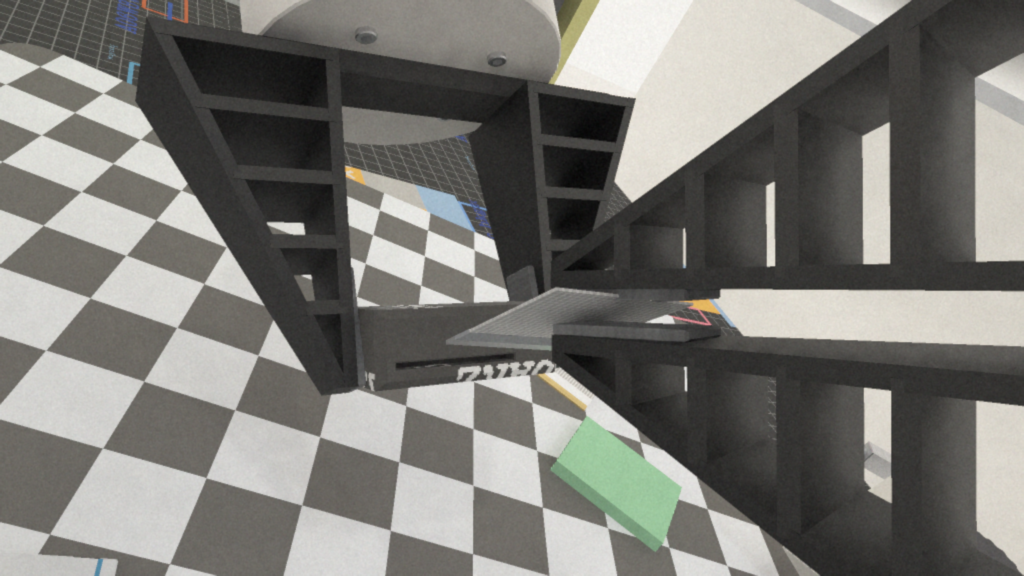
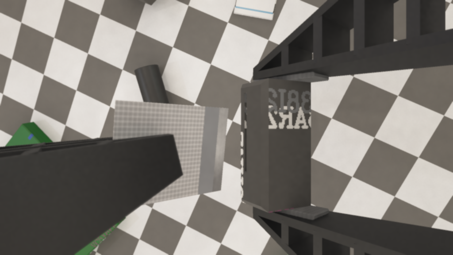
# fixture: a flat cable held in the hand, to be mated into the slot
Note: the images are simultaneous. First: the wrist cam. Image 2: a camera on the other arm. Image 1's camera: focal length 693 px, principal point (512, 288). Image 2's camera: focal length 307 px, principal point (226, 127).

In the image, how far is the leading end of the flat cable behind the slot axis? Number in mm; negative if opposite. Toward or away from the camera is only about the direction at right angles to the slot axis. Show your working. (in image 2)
Image 2: leading end at (223, 149), slot at (245, 132)
Image 1: leading end at (507, 345), slot at (458, 361)
Let g be the gap along the axis, d the offset away from image 2's camera, and s the offset downward in image 2
s ≈ 5.9 mm
In image 2 it looks 7.1 mm out along the axis: 0.84 g + 0.54 d - 0.02 s = 7.1
In image 1 it looks -5.1 mm across the axis (down is positive): 0.95 d - 0.3 s = -5.1
Solving: g = 10.8 mm, d = -3.5 mm
=> -3.5
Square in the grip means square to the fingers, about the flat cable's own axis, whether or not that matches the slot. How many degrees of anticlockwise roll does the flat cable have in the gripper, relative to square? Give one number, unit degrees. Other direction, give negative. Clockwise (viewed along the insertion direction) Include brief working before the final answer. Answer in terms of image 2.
Across its leading end, its midline runs from (220, 189) to (227, 109)
Square in the fingers, that would run from (223, 190) to (224, 109)
So it's rolled about 7° clockwise
=> -7
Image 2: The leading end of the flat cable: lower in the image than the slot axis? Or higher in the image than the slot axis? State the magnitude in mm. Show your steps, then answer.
Leading end at (223, 149), slot at (245, 132)
Gap along the axis ≈ 10.8 mm
Pushed straight in, it lands at (250, 148)
Its miss has a component of 16.6 px toward the bottom of the picture
Scale that way ≈ 2.81 px/mm
Offset = 16.6 / 2.81 = 5.9 mm
=> Lower, 5.9 mm
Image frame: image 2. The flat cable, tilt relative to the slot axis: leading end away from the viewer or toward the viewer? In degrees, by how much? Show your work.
Leading end at (223, 149)
10 mm back along its center line: (201, 151)
If it were straight, that would be at (196, 150)
The difference has a component of 3.6 px toward the viewer
At about 1.29 px/mm, that's 3.6 / 1.29 = 2.8 mm
Its back end leans asin(2.8 / 10) = 16° that way, so its leading end points away from the viewer
=> Away, 16°
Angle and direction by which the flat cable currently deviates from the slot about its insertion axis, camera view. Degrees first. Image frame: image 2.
7° clockwise
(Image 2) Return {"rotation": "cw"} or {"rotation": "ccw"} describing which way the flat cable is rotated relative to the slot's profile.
{"rotation": "cw"}
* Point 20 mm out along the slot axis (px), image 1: (508, 371)
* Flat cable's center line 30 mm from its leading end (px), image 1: (596, 310)
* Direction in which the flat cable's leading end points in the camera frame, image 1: [-0.50, 0.27, 0.82]
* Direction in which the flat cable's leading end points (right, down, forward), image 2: [0.71, 0.01, 0.71]
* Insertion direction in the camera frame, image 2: [0.87, 0.00, 0.49]
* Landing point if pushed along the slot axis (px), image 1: (481, 342)
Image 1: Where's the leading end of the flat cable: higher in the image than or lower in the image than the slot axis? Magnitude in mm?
Higher, 5.0 mm
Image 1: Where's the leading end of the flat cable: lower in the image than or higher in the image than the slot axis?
Higher
